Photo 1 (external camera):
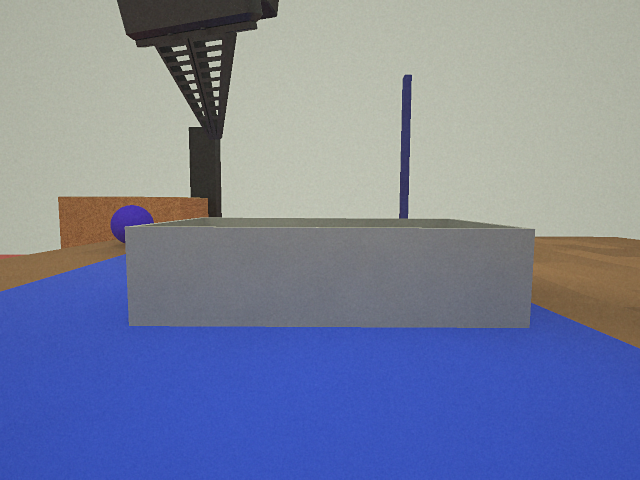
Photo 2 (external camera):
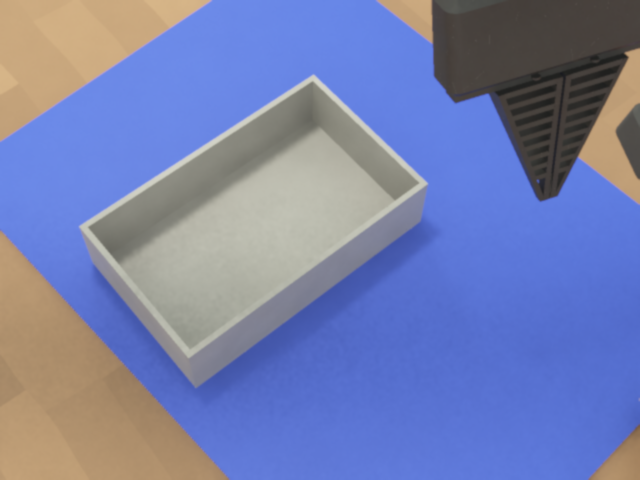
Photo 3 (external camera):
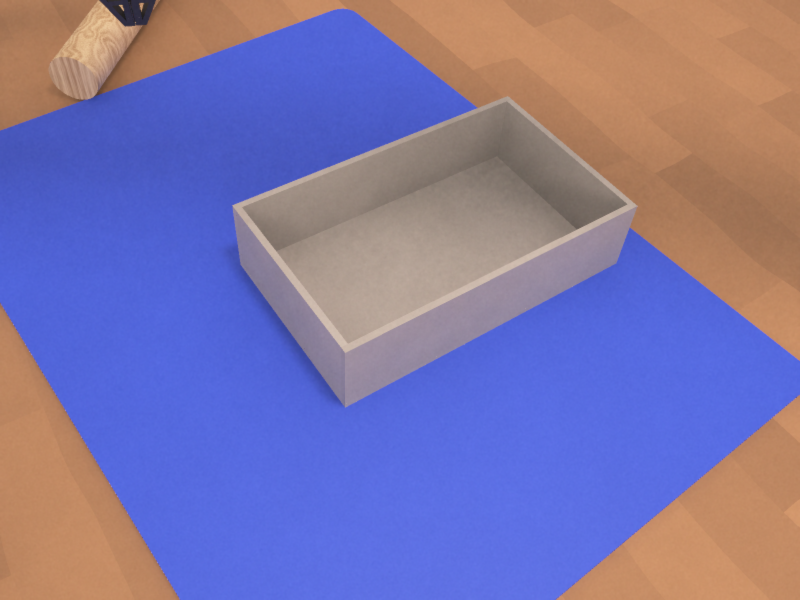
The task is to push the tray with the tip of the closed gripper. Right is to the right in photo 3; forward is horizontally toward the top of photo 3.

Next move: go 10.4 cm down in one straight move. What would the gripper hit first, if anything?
Nothing
